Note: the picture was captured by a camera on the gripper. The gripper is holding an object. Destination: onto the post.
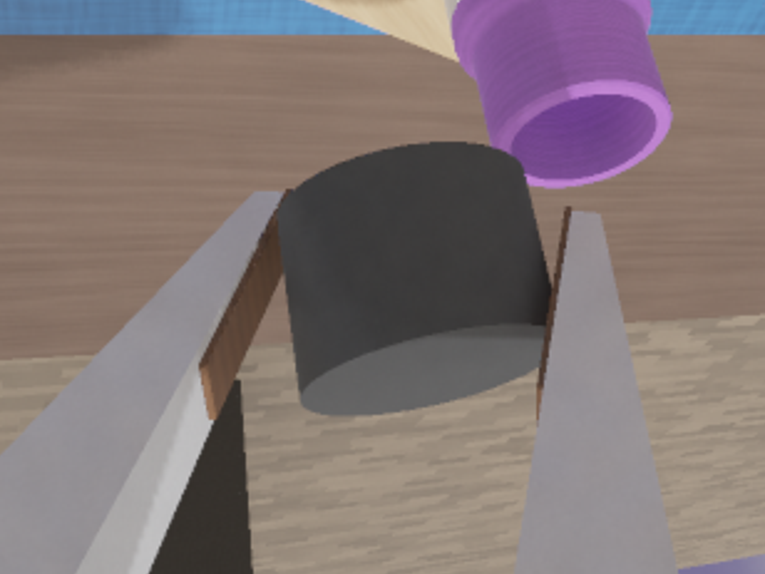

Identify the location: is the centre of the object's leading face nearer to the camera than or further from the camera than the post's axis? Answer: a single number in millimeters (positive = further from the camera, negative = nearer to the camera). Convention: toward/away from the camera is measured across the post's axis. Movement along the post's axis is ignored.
-10.5
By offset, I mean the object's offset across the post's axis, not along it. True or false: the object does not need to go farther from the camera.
False
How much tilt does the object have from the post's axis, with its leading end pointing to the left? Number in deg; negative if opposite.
0
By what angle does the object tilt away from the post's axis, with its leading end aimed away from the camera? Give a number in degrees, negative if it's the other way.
-8
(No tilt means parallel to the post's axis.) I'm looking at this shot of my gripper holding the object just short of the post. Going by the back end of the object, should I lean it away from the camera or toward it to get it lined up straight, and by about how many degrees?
Toward the camera, 8°
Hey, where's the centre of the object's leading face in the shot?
(404, 197)
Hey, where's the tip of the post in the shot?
(584, 139)
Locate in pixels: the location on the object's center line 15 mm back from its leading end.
(423, 306)
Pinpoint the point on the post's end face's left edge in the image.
(497, 159)
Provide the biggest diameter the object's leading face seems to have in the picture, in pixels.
252
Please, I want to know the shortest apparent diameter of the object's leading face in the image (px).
96
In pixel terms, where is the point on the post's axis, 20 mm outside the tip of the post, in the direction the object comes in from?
(617, 259)
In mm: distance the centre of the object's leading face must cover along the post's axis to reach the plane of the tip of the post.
9.1 mm
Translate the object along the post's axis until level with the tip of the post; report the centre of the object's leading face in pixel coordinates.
(394, 140)
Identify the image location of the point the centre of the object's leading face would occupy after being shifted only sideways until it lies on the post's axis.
(598, 191)
